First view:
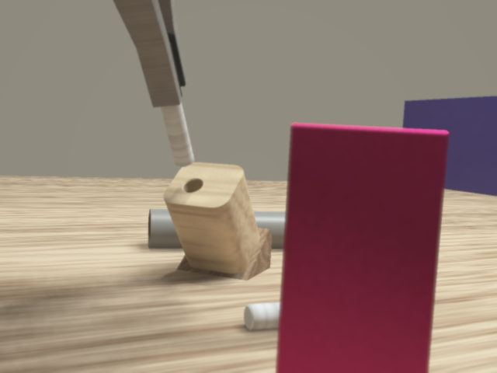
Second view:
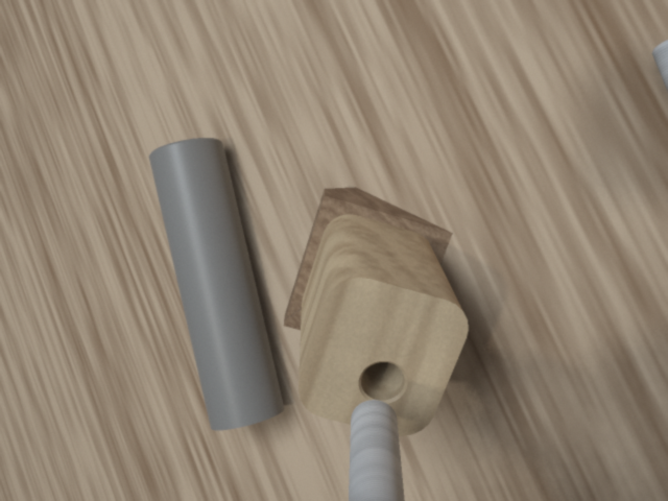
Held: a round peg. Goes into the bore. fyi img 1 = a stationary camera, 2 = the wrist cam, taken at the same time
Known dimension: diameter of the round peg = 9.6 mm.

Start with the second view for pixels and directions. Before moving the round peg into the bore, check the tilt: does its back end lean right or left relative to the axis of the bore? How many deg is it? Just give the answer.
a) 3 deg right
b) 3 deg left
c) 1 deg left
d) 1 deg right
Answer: b
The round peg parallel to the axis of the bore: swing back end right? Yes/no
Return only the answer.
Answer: yes
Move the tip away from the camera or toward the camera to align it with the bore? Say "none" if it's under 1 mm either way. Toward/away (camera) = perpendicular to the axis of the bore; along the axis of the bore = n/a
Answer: none
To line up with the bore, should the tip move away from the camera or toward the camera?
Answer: toward
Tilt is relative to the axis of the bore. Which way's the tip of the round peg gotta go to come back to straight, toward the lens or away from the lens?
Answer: Toward
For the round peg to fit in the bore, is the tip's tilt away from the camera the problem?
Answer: Yes
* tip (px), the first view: (184, 162)
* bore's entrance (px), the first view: (192, 185)
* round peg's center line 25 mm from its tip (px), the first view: (173, 116)
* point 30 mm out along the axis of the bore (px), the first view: (176, 135)
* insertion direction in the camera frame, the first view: [0.19, 0.76, 0.63]
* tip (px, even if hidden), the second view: (373, 418)
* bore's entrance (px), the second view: (383, 382)
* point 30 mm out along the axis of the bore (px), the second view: (399, 468)
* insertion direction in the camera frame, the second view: [-0.03, -0.34, 0.94]
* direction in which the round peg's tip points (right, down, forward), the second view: [0.04, -0.29, 0.96]
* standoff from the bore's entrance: 12.4 mm
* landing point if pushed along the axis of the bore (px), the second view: (369, 387)
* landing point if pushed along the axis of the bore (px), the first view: (191, 181)
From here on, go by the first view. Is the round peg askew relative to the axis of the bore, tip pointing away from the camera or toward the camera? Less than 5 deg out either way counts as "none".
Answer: none
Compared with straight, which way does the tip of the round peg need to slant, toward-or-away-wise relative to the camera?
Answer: Away from the camera
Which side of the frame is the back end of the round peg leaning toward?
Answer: Right
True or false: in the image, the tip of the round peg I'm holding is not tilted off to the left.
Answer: False
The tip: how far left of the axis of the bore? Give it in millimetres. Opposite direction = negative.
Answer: 0.1
